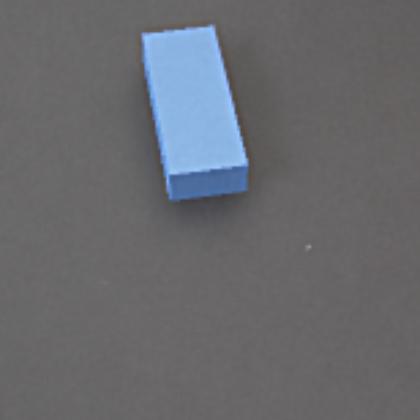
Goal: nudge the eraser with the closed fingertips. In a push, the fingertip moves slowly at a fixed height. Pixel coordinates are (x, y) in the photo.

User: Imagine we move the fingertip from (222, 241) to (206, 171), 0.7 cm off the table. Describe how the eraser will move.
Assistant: It slides along with almost no turn.

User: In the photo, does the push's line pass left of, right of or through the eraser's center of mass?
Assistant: Through it

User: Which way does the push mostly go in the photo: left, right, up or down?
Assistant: up
